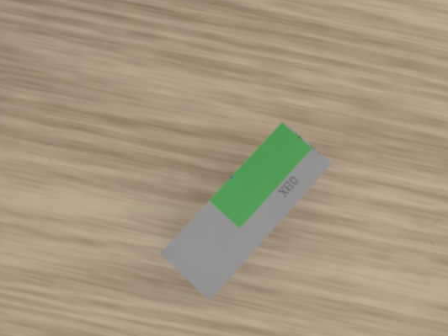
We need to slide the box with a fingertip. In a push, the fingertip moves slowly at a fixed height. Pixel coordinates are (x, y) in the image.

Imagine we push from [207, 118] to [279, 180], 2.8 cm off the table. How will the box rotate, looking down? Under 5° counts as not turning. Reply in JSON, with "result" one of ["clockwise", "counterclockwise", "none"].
{"result": "clockwise"}
